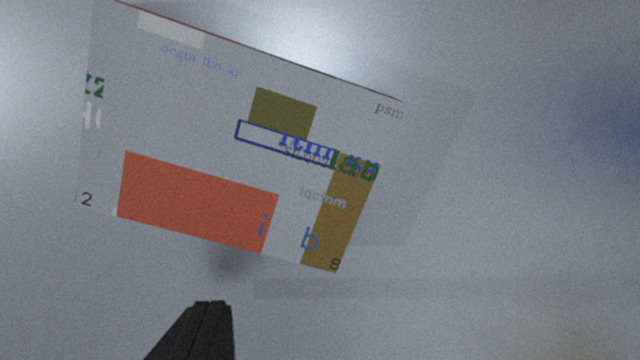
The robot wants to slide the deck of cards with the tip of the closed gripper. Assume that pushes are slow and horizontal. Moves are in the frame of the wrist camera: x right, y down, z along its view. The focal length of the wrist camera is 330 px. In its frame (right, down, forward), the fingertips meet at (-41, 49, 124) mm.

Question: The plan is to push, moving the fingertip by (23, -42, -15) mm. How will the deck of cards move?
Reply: It slides, and turns counterclockwise by about 20° (seen from above).
